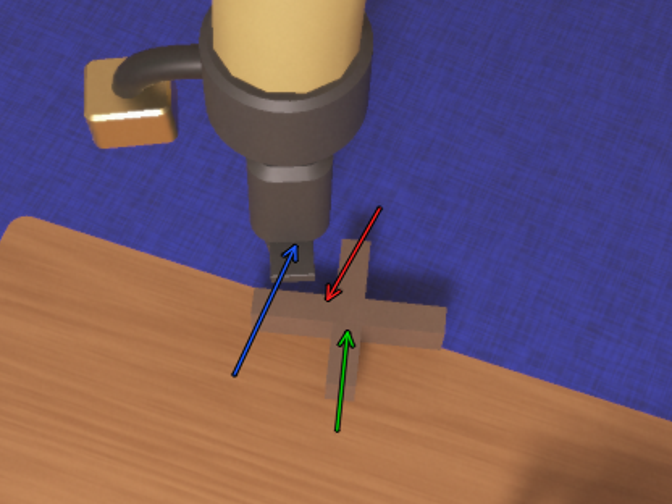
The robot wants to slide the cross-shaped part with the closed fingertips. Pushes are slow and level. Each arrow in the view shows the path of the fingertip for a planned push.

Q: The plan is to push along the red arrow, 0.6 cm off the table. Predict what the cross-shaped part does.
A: It slides, and turns counterclockwise by about 20° (seen from above).
